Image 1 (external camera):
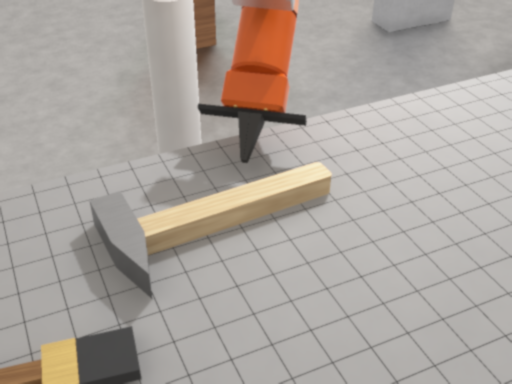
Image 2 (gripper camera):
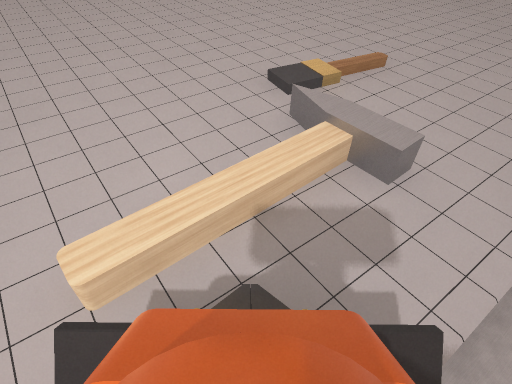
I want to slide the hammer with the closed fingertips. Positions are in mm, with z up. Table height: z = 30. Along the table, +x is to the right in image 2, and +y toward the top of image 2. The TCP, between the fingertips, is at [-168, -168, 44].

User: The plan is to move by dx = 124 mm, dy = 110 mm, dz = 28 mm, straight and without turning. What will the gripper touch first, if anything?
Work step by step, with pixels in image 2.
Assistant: Path of the gripper's tip: [250, 294] to [432, 130]
Height above the table: 14 mm to 42 mm
Nothing is in the way.
Answer: Nothing

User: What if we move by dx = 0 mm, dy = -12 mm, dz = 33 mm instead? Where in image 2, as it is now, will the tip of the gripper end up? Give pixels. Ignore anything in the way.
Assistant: [251, 277]
